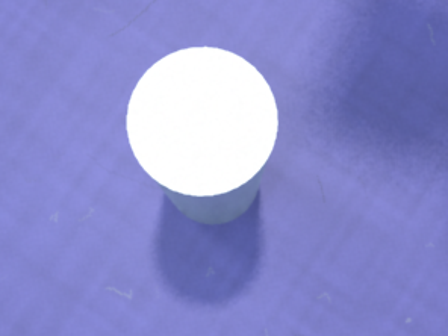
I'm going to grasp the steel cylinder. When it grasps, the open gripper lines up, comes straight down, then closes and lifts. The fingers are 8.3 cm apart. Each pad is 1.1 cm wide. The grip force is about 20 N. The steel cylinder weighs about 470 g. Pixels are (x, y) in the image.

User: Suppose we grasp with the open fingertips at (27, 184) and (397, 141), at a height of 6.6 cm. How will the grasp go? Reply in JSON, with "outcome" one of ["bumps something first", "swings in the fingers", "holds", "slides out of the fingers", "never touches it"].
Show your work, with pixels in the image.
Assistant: Way in: clear.
The fingers overlap it by 3.9 cm from their tips.
Width at the pads: 2.7 cm
Once gripped, the pads press on it head-on.
Weight: about 470 g
Center of mass: (208, 155), 0.4 cm horizontally from the middle of where it's gripped
The pads can hold that.
Answer: {"outcome": "holds"}
